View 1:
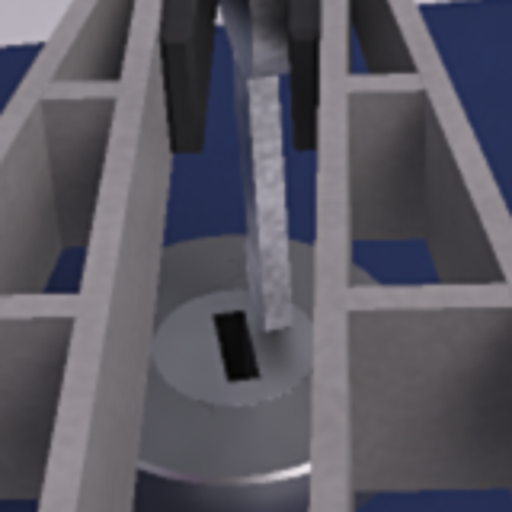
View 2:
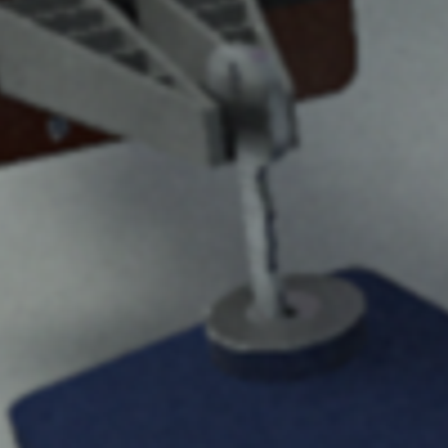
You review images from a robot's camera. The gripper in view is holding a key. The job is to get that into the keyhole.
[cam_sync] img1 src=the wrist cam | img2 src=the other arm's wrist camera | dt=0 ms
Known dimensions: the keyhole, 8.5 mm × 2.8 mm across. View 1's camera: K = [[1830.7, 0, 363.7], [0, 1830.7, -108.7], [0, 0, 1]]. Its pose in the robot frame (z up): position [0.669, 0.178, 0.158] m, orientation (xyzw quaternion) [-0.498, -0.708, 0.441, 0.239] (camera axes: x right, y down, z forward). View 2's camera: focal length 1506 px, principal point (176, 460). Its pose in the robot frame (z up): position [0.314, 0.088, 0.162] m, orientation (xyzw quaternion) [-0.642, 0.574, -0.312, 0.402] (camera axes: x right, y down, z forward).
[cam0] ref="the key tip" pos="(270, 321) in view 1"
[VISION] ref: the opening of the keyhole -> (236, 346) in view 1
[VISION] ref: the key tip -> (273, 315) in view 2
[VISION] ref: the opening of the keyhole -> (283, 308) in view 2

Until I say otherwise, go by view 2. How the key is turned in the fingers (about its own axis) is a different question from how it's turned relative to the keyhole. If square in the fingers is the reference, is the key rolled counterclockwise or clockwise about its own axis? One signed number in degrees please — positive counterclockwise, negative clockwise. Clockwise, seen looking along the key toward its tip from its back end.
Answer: 15
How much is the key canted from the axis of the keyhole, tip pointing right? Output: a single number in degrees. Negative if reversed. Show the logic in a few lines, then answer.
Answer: Tip at (273, 315)
30 mm back along its center line: (254, 159)
If it were straight, that would be at (249, 163)
The difference has a component of 4.9 px right
At about 5.73 px/mm, that's 4.9 / 5.73 = 0.9 mm
Its back end leans asin(0.9 / 30) = 2° that way, so its tip points left
So: -2
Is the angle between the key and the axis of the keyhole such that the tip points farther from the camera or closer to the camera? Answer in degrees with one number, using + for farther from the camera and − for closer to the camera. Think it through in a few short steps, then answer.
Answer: If it were straight, the key would be seen about 63° from end-on
It's seen about 67° from end-on
Its back end leans 67 - 63 = 4° farther from the camera, so its tip points closer to the camera
So: -4
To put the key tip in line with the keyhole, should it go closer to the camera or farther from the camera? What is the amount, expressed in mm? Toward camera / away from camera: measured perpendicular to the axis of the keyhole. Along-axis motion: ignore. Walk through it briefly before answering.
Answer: View 2: tip at (273, 315), keyhole at (283, 308)
View 1: tip at (270, 321), keyhole at (236, 346)
Let g be the gap along the axis, d the offset away from view 2's camera, and s the offset to the right in view 2
s ≈ -2.1 mm
In view 2 it looks -0.9 mm out along the axis: 0.89 g + 0.45 d = -0.9
In view 1 it looks 1.9 mm out along the axis: 0.74 g - 0.64 d + 0.22 s = 1.9
Solving: g = 0.5 mm, d = -3.1 mm
So: 3.1 mm farther
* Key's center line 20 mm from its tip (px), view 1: (257, 137)
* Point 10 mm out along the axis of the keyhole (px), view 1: (234, 252)
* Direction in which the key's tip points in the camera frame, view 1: [0.02, 0.85, 0.52]
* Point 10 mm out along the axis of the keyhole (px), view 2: (276, 260)
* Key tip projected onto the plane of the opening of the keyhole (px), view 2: (273, 318)
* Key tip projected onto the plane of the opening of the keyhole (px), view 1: (270, 326)
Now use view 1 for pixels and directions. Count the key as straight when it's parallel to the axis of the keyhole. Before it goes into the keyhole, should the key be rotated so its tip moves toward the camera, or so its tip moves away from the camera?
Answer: It should be rotated so its tip moves toward the camera.
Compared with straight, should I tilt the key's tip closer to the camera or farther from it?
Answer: Closer to the camera.
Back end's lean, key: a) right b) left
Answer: b
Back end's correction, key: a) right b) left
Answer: a
